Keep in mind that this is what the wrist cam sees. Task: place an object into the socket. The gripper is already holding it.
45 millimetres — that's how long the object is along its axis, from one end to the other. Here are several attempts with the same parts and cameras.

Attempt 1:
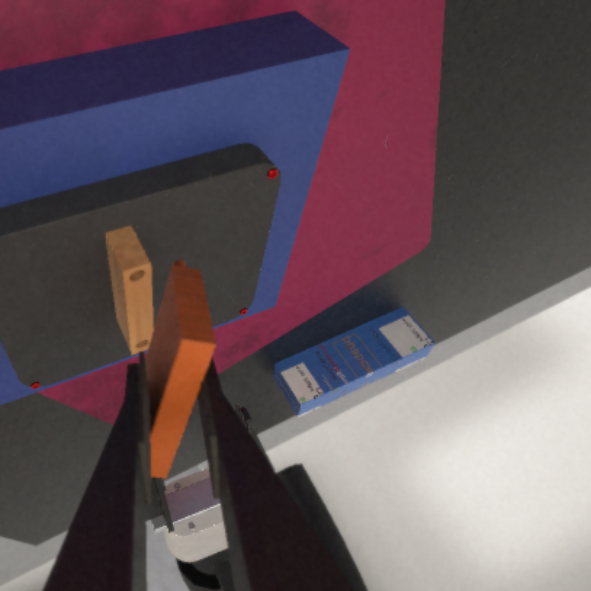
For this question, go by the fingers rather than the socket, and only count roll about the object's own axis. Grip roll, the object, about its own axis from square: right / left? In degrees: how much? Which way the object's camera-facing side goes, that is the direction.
right, 17 degrees

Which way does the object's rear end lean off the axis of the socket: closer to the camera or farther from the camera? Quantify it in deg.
closer, 22 degrees

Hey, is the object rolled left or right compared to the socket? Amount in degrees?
right, 17 degrees

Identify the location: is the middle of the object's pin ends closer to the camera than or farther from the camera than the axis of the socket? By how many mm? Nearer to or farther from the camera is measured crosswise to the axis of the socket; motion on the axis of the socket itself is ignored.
closer, 0.3 mm

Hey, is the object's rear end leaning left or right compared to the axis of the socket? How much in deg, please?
left, 14 degrees
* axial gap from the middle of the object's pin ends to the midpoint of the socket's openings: 5.1 mm

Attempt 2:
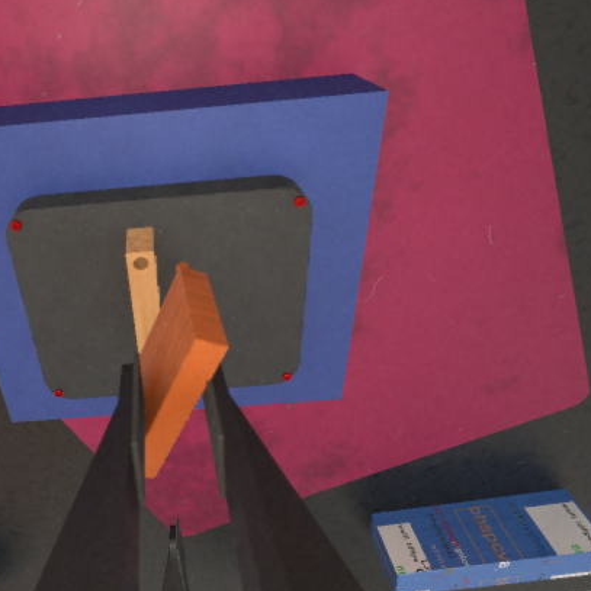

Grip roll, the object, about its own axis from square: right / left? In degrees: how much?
right, 25 degrees

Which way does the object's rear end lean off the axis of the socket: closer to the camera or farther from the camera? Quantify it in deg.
0 degrees

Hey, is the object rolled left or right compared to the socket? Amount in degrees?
right, 25 degrees

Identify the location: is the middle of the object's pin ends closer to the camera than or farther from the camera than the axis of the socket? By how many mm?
closer, 3.8 mm

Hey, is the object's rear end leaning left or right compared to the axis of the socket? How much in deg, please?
right, 3 degrees
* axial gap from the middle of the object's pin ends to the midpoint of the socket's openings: 6.5 mm
